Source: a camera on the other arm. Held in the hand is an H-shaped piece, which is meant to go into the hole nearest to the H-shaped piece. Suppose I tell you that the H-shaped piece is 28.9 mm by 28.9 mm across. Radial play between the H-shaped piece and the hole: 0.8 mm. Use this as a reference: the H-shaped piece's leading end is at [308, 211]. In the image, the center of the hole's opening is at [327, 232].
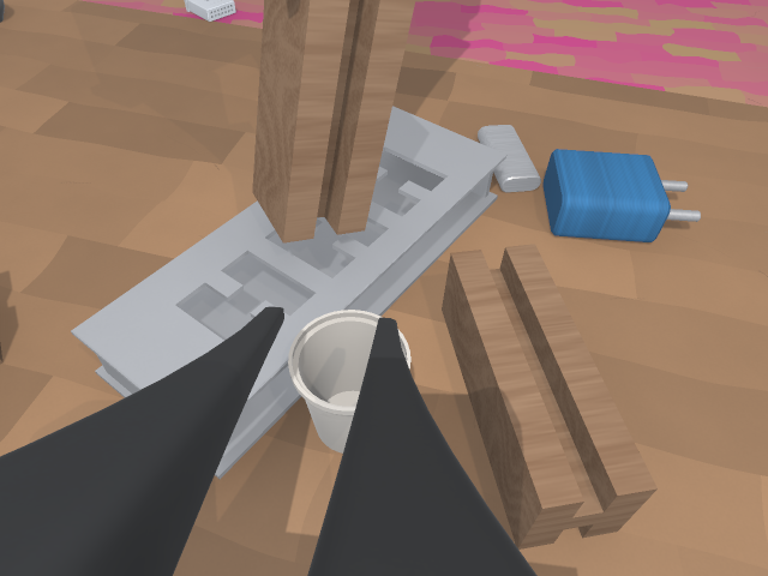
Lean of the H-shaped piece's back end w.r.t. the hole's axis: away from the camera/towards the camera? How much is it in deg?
6° away
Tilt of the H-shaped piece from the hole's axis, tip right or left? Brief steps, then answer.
Tip at [308, 211]
50 mm back along its center line: [328, 64]
If it were straight, that would be at [295, 71]
The difference has a component of 33.3 px right
At about 3.62 px/mm, that's 33.3 / 3.62 = 9.2 mm
Its back end leans asin(9.2 / 50) = 11° that way, so its tip points left
Answer: Left
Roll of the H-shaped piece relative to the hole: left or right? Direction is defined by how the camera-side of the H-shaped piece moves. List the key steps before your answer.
Across its tip, its midline runs from [267, 216] to [346, 206]
Matched to the hole, that would run from [277, 227] to [335, 197]
So it's rolled about 25° left
Answer: Left
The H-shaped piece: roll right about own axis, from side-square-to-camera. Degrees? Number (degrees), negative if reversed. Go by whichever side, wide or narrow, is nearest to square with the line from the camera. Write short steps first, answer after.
Across its tip, its midline runs from [267, 216] to [346, 206]
Square to the camera, that would run from [264, 204] to [350, 217]
So it's rolled about 27° right
Answer: 27
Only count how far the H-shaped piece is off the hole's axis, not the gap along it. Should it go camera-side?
Yes.
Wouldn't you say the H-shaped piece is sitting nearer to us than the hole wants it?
No
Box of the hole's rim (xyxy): [271, 193, 383, 278]
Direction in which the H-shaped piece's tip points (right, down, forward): [-0.20, 0.74, 0.64]
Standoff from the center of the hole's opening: 9.0 mm
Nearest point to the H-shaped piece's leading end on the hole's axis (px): [326, 213]
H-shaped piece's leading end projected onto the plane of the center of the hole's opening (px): [309, 231]
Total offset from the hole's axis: 6.2 mm
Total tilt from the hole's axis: 12°
